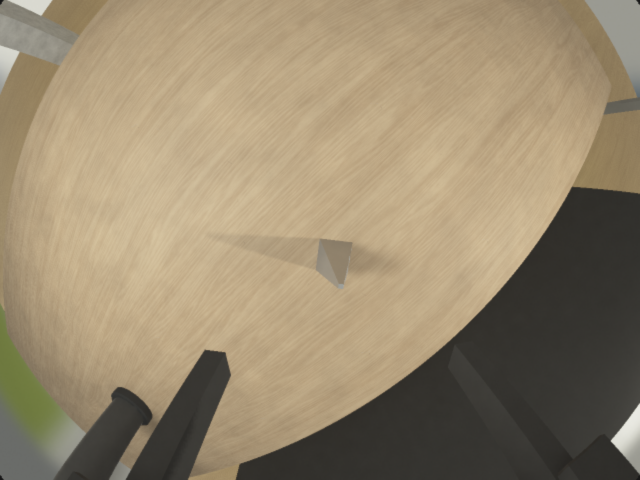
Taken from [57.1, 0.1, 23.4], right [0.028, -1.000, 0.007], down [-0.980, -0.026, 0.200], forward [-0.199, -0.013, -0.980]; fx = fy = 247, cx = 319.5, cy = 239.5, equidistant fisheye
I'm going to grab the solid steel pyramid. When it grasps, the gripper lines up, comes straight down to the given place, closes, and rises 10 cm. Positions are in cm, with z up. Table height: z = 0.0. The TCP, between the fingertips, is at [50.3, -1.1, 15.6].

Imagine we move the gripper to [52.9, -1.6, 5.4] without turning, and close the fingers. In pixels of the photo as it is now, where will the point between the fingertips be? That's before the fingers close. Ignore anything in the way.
[339, 246]

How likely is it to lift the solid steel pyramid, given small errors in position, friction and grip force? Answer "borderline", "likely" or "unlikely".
unlikely
